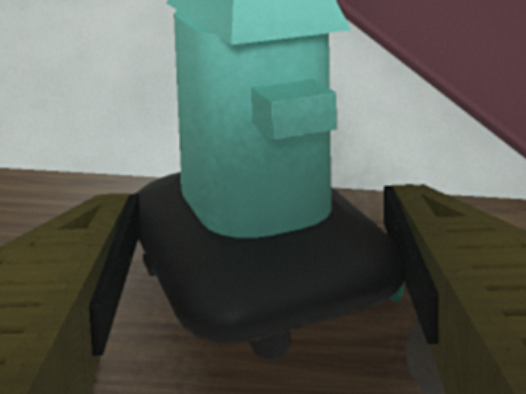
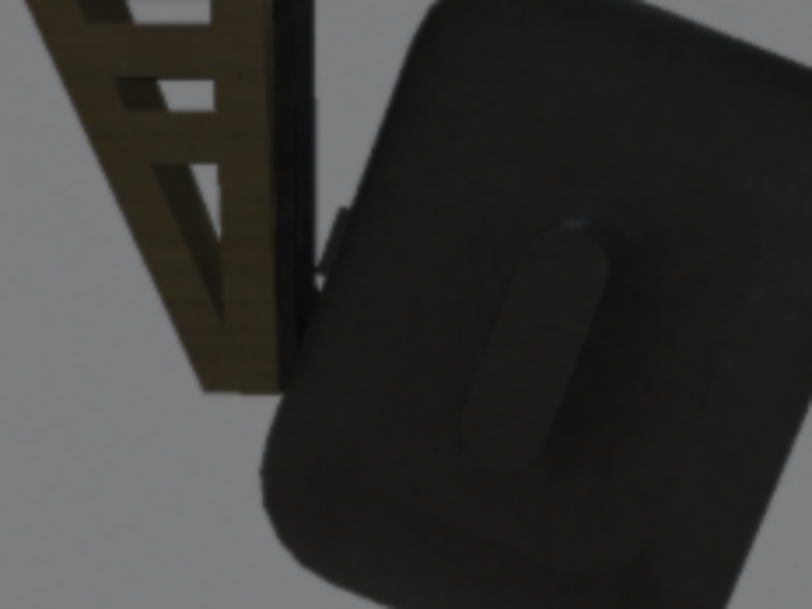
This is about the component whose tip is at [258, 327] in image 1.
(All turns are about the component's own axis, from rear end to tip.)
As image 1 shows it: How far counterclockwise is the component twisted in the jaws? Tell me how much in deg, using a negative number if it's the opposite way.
21
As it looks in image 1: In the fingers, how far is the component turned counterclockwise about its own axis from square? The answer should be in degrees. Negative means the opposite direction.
21
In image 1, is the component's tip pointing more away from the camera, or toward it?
Away
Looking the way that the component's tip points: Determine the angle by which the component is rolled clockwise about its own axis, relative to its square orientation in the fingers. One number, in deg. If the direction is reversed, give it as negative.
-21
